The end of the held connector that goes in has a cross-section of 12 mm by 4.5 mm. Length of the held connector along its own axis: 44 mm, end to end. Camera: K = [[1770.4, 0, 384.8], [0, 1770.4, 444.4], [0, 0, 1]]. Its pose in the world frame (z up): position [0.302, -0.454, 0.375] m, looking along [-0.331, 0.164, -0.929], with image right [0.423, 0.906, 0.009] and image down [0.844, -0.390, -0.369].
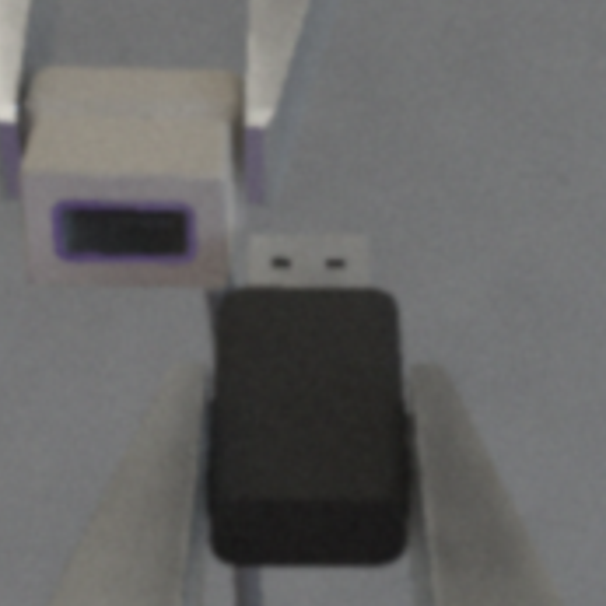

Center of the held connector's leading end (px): (308, 252)
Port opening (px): (124, 232)
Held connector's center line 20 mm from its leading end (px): (308, 366)
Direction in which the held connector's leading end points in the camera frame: [-0.03, -0.62, 0.79]
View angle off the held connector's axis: 31.8°
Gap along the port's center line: 1.4 mm
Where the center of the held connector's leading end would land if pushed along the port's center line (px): (308, 245)
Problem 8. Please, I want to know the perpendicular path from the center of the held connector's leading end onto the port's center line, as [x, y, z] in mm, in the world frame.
[-8.4, -16.6, 1.8]
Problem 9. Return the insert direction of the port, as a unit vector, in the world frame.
[-0.77, 0.33, -0.55]
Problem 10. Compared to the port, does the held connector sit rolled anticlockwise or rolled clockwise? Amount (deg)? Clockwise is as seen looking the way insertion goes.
0.6° anticlockwise
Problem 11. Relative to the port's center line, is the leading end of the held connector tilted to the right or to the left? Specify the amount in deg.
0.5° left
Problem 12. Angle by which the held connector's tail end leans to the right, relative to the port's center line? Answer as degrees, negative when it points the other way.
+0.5
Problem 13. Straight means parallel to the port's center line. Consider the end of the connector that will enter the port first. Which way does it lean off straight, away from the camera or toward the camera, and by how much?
Toward the camera, 3.1°
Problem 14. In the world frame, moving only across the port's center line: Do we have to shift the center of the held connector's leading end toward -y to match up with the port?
Yes
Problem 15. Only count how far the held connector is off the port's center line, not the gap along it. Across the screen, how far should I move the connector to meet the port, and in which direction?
18.7 mm to the left
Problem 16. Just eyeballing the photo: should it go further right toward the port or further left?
It should go further left.
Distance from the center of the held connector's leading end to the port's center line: 18.7 mm
